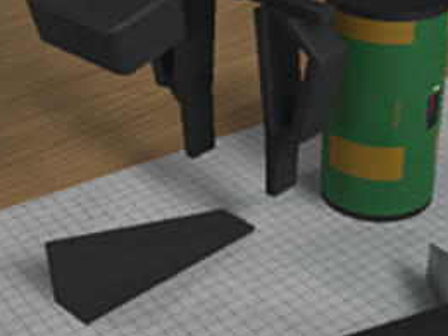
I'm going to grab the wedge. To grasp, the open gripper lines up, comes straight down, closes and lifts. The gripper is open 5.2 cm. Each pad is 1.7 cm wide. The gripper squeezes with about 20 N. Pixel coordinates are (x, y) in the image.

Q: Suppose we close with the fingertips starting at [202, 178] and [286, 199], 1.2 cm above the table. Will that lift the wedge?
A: No.
